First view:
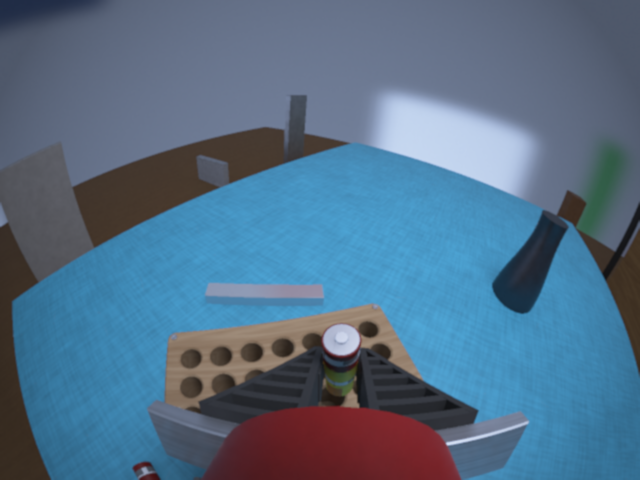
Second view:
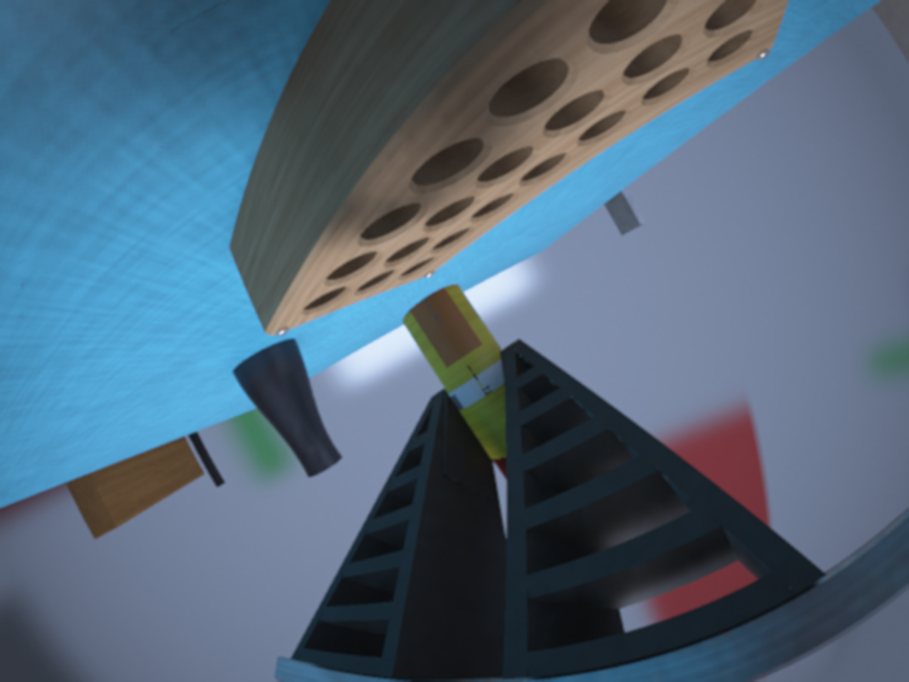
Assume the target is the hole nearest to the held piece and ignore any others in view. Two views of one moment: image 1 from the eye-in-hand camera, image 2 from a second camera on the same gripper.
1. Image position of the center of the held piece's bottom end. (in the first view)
(339, 383)

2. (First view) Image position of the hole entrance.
(332, 396)

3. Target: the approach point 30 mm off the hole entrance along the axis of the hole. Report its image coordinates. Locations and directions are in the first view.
(340, 374)

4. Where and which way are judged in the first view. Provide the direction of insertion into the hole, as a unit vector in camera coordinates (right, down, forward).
[-0.08, 0.82, 0.57]

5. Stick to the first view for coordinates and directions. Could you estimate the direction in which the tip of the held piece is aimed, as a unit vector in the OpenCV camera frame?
[0.05, 0.78, 0.63]

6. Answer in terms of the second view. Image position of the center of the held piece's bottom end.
(430, 302)

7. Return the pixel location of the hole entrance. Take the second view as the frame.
(393, 225)

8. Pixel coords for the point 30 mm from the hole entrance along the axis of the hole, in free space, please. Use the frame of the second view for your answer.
(460, 347)

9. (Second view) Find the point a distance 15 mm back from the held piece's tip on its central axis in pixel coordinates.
(469, 362)

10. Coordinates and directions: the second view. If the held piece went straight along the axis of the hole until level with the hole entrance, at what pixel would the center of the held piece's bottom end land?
(389, 228)

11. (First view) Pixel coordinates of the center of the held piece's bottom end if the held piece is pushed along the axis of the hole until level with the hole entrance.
(335, 396)

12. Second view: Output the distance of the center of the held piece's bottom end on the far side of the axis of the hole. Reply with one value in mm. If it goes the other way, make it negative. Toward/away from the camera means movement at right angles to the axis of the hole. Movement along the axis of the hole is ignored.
0.6

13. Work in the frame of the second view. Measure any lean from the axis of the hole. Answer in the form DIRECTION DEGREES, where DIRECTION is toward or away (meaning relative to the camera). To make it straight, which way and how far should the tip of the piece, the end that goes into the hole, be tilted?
toward 7

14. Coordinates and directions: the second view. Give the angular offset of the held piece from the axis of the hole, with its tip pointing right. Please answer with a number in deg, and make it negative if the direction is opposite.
-4

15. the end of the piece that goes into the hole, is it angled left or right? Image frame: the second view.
left

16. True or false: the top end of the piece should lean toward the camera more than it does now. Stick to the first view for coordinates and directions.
False

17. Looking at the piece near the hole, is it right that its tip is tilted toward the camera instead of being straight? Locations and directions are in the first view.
No

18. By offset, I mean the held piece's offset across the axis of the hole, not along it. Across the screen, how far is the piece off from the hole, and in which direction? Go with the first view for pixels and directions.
1.2 mm to the right

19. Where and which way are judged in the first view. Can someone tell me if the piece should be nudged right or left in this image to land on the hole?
It should be nudged left.
